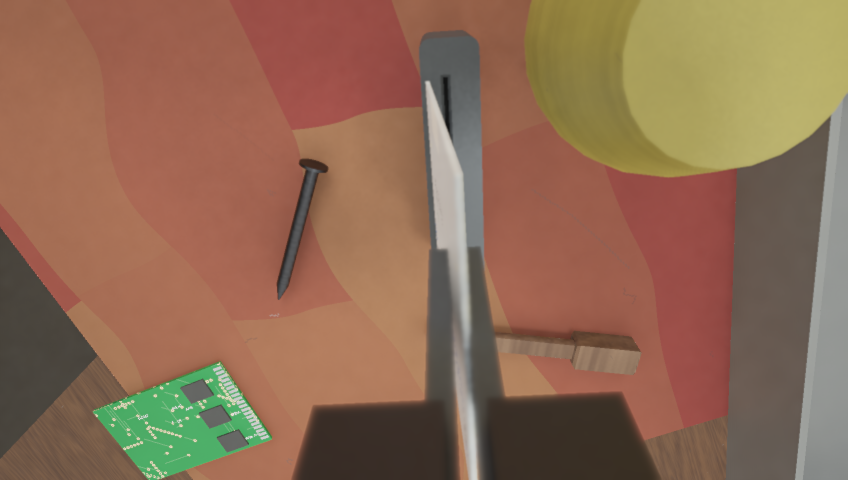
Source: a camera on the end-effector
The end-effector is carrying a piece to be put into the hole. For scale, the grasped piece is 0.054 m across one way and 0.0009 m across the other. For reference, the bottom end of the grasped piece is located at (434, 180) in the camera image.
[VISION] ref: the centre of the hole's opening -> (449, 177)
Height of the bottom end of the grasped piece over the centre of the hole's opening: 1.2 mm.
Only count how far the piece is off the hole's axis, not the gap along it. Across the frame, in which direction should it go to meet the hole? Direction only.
right

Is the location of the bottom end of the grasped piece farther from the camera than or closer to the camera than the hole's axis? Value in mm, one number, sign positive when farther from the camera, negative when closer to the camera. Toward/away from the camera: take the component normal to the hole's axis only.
0.3

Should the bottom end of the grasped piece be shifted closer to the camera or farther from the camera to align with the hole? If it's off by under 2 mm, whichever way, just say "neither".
neither

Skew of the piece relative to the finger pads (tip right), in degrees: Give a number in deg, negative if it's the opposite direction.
-3.5

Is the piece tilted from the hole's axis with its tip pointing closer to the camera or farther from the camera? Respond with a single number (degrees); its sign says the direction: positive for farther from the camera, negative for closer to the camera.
-0.4

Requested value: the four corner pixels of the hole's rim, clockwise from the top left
(443, 81), (447, 81), (455, 261), (451, 261)

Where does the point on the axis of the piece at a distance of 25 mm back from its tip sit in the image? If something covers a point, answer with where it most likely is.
(439, 211)

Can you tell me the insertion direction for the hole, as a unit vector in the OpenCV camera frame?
[0.01, -0.39, 0.92]

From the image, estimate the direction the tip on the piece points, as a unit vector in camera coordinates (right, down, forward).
[-0.04, -0.39, 0.92]

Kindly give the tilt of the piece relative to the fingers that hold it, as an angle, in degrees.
3.8

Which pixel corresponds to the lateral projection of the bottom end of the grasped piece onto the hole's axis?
(450, 178)
